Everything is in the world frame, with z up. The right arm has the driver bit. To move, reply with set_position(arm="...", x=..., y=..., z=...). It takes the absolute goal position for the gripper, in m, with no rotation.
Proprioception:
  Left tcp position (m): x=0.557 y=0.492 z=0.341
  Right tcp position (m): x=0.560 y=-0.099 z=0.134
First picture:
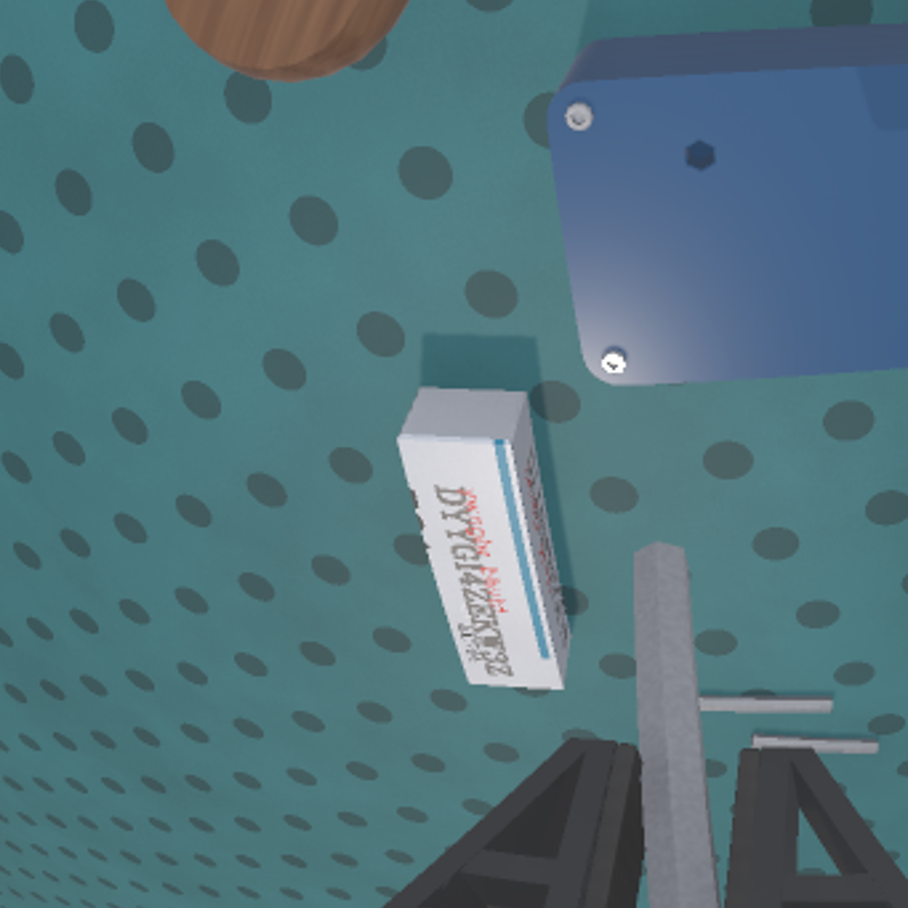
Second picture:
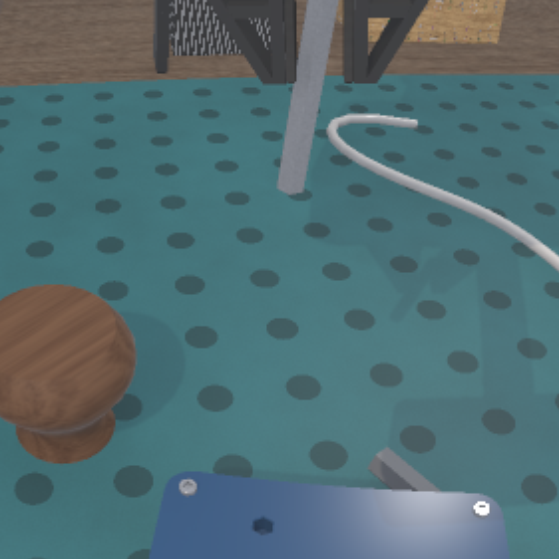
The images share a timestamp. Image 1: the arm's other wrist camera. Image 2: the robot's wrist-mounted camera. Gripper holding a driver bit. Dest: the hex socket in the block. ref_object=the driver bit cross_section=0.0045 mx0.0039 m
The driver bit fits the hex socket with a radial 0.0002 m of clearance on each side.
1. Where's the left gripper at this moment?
x=0.557 y=0.492 z=0.341
